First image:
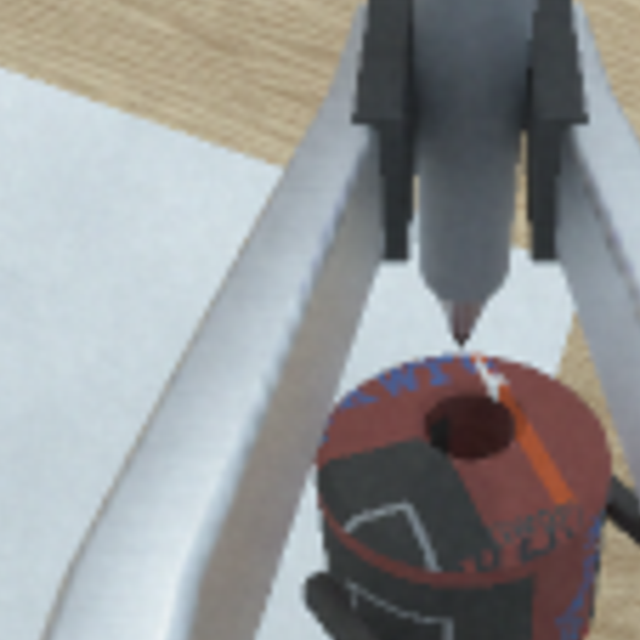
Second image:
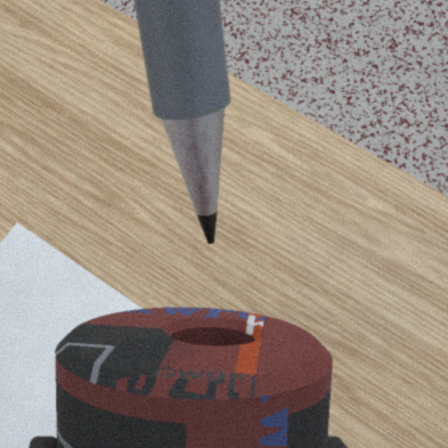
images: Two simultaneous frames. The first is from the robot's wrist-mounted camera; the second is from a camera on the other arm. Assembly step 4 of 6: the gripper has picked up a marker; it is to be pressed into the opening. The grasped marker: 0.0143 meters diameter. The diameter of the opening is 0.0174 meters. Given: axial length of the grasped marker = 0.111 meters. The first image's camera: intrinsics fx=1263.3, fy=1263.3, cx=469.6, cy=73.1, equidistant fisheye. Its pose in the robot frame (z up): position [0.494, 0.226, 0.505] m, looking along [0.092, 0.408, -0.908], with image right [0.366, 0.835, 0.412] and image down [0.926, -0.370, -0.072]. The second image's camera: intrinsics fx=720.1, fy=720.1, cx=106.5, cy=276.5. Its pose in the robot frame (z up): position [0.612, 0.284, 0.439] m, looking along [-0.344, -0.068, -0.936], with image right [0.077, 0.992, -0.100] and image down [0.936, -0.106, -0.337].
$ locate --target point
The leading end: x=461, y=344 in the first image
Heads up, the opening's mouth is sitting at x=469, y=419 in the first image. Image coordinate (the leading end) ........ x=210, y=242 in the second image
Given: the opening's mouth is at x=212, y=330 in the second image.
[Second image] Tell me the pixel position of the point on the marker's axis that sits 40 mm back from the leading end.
x=182, y=41
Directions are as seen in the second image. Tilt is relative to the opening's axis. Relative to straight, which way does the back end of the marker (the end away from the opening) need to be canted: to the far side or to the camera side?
Far side
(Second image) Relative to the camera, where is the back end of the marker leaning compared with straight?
Toward the camera
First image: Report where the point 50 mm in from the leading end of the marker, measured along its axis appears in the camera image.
x=466, y=187
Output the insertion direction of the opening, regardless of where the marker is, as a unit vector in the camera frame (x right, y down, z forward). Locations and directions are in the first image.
[0.00, 0.86, 0.51]
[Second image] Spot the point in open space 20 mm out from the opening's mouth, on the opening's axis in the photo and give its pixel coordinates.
x=215, y=233
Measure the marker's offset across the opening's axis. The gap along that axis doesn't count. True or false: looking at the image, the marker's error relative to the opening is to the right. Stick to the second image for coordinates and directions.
False
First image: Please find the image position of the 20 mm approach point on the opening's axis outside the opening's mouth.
x=469, y=340
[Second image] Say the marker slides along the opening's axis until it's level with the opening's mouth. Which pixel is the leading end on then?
x=208, y=328
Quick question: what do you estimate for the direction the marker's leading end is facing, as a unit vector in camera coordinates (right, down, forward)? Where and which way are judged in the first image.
[-0.02, 0.62, 0.78]
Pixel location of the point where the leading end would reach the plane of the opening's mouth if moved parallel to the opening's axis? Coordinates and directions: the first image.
x=461, y=415
